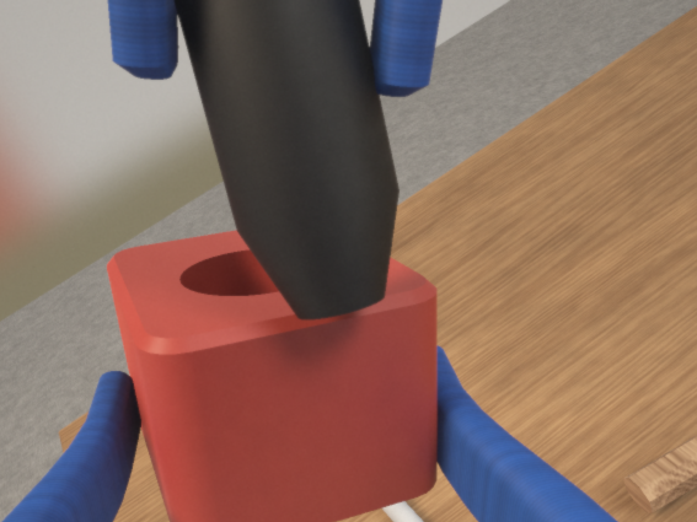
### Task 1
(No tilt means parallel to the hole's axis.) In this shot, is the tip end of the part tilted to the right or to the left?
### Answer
It's tilted to the right.
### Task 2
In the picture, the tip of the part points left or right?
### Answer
right
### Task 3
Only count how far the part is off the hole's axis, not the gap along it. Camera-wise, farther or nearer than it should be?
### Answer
Nearer
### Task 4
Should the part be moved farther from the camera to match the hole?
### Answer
Yes
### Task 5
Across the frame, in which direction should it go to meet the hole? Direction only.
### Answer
left
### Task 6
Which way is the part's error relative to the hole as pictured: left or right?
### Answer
Right
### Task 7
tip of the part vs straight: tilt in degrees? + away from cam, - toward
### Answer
-11°
